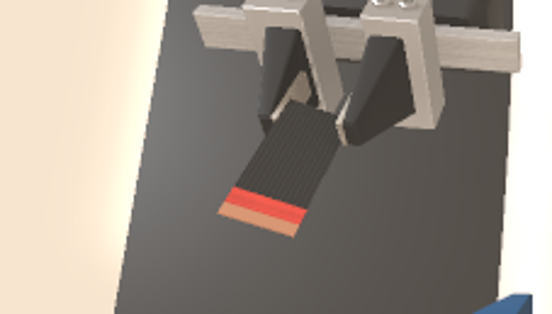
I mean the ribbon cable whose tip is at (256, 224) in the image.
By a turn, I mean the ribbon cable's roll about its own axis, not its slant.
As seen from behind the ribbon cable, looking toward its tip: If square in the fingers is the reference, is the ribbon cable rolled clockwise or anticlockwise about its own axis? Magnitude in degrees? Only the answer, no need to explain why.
19 deg anticlockwise

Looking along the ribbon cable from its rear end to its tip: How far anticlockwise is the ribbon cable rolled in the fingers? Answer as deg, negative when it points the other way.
19

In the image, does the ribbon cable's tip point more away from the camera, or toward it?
toward

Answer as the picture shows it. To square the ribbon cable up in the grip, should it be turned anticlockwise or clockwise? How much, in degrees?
19 deg anticlockwise

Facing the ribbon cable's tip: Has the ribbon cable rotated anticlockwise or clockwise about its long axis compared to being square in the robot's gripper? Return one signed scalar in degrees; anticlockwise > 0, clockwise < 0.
-19
